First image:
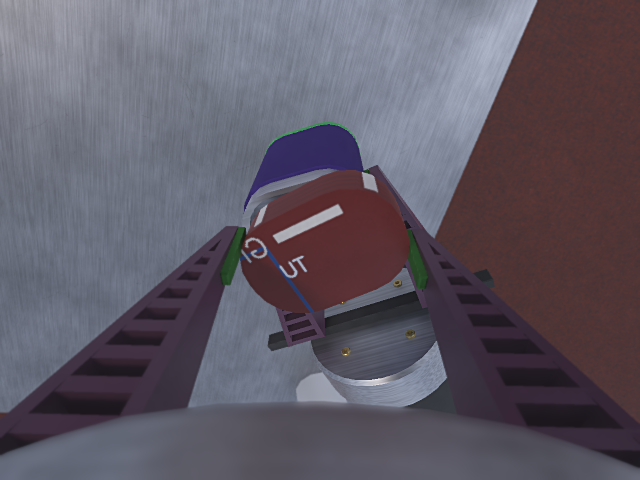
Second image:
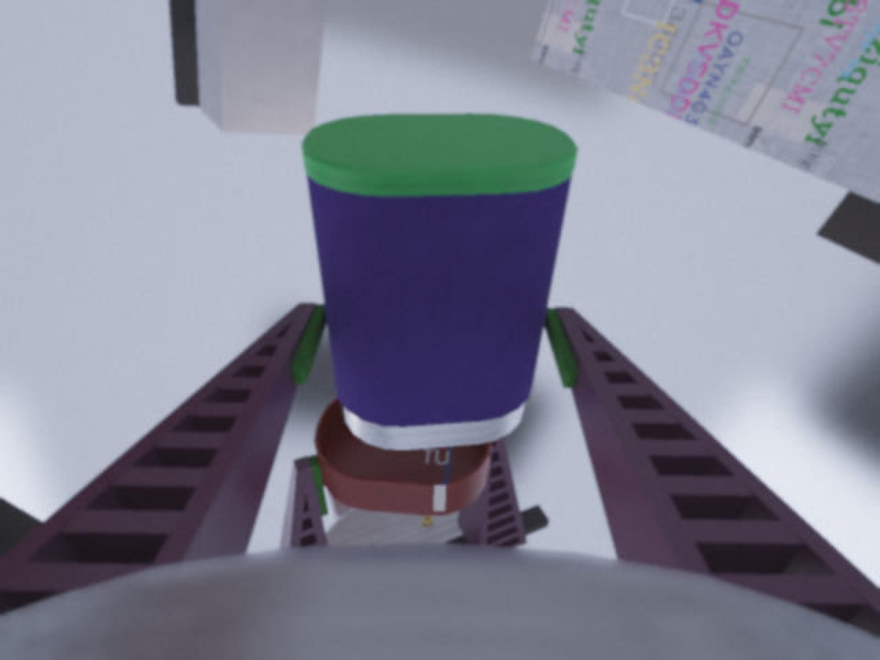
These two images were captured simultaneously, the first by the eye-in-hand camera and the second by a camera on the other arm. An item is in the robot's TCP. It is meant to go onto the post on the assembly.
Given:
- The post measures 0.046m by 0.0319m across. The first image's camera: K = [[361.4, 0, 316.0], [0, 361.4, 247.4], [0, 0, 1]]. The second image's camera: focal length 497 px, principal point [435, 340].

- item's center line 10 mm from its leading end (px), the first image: [323, 250]

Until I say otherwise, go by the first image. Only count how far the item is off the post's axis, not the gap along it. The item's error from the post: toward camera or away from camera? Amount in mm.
Toward camera, 5.5 mm.
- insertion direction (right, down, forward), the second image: [0.02, -0.79, -0.61]

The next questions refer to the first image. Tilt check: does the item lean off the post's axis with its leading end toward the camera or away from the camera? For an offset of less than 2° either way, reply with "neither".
neither
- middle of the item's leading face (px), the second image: [403, 429]
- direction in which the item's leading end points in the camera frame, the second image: [0.01, -0.78, -0.63]
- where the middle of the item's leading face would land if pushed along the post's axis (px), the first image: [324, 213]
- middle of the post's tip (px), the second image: [433, 399]
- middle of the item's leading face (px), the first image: [324, 233]
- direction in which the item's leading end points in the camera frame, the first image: [0.04, -0.54, 0.84]
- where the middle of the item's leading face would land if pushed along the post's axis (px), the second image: [402, 393]

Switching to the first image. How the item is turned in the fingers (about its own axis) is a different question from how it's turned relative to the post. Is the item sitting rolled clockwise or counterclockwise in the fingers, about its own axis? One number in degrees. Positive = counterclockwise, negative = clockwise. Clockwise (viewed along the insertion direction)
29
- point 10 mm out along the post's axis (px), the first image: [304, 240]
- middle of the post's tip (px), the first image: [305, 225]

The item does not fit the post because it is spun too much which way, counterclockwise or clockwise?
counterclockwise

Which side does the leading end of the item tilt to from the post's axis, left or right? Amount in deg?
right, 1°
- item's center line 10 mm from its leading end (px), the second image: [404, 452]
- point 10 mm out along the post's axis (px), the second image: [433, 425]
